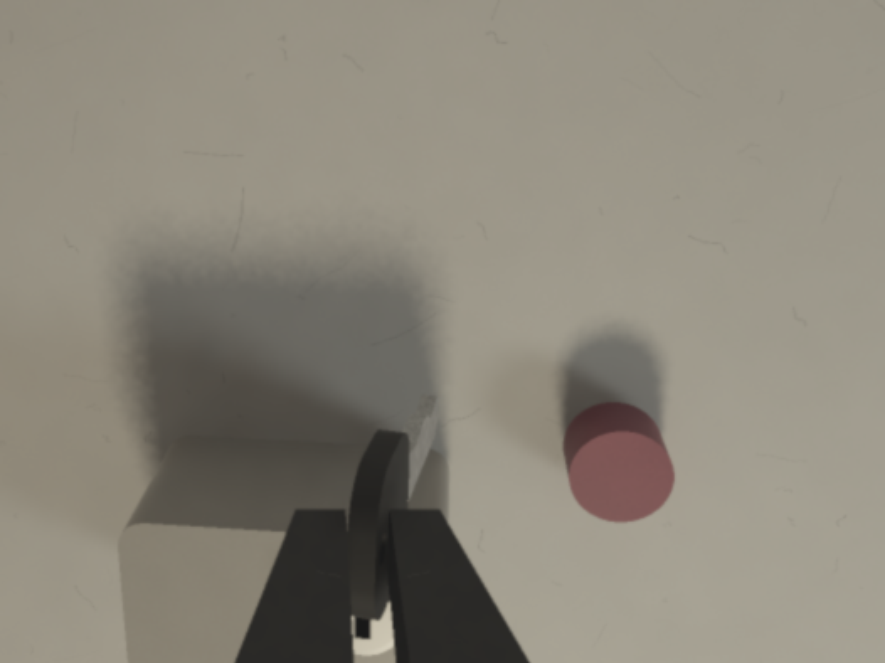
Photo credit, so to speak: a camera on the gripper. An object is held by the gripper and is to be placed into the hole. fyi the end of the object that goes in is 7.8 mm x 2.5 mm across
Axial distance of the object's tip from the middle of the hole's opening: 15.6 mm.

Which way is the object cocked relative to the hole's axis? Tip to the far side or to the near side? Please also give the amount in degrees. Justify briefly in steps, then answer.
Tip at (431, 405)
30 mm back along its center line: (394, 489)
If it were straight, that would be at (425, 501)
The difference has a component of 7.0 px to the near side
At about 6.44 px/mm, that's 7.0 / 6.44 = 1.1 mm
Its back end leans asin(1.1 / 30) = 2° that way, so its tip points to the far side
=> far side, 2°
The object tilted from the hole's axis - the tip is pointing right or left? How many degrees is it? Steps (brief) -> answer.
Tip at (431, 405)
30 mm back along its center line: (394, 489)
If it were straight, that would be at (425, 501)
The difference has a component of 32.1 px left
At about 7.38 px/mm, that's 32.1 / 7.38 = 4.3 mm
Its back end leans asin(4.3 / 30) = 8° that way, so its tip points right
=> right, 8°
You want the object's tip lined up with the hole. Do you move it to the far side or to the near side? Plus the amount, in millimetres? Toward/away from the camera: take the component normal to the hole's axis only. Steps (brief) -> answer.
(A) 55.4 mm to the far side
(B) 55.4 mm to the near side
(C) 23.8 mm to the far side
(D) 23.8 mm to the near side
Tip at (431, 405), hole at (362, 620)
Gap along the axis ≈ 15.6 mm
Pushed straight in, it lands at (433, 366)
Its miss has a component of 260.6 px to the near side
Scale that way ≈ 4.7 px/mm
Offset = 260.6 / 4.7 = 55.4 mm
=> A
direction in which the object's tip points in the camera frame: [0.27, -0.26, 0.93]
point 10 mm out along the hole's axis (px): (358, 654)
